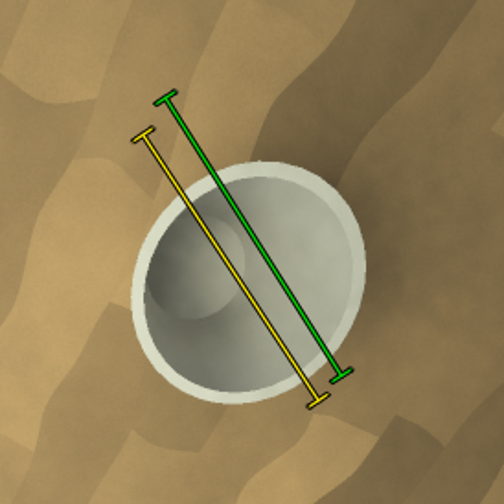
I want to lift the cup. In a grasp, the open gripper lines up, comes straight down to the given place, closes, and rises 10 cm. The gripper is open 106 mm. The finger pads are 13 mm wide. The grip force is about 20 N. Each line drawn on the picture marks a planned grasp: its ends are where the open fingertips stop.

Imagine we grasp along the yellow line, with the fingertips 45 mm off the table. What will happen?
It's held firmly, and lifts cleanly.
